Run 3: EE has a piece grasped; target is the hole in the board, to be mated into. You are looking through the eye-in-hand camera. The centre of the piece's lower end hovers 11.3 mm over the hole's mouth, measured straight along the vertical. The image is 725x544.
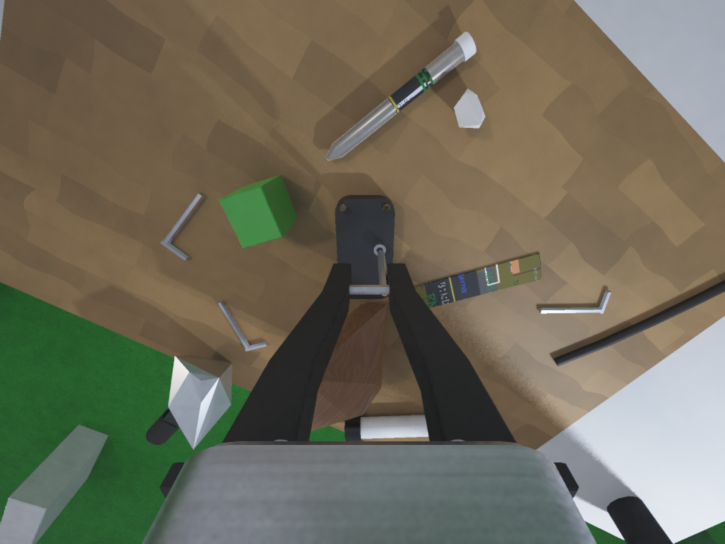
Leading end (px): (380, 252)
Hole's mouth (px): (379, 250)
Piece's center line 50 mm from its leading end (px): (384, 291)
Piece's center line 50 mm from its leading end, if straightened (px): (384, 292)
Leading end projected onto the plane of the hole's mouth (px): (380, 246)
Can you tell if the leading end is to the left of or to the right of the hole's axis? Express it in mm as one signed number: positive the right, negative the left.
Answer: 1
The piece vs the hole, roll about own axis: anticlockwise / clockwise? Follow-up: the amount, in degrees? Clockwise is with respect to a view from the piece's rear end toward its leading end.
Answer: Can't tell exactly from this view: somewhere between 16 degrees clockwise and 21 degrees anticlockwise. A closer look or another angle would help.
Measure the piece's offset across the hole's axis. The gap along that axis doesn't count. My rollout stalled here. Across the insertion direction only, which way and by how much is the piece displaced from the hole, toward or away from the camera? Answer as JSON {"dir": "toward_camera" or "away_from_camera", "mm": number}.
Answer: {"dir": "toward_camera", "mm": 3}
